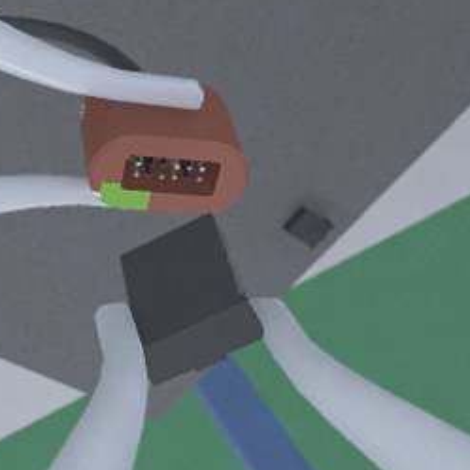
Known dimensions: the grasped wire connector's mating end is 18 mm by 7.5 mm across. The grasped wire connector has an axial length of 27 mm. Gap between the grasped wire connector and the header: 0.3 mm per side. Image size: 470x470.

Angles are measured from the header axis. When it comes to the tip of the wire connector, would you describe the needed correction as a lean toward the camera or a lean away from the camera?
Toward

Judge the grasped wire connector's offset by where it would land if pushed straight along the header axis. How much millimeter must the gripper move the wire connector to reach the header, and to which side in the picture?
3 mm to the right

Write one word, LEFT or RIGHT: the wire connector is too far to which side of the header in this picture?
LEFT

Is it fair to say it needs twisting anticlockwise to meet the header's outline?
No

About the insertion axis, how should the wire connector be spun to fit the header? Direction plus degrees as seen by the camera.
CW 36.5°

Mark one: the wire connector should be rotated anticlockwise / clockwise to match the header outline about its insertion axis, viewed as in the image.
clockwise

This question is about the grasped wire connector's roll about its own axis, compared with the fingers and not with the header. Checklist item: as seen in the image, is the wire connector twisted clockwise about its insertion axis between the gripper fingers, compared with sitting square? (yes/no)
No
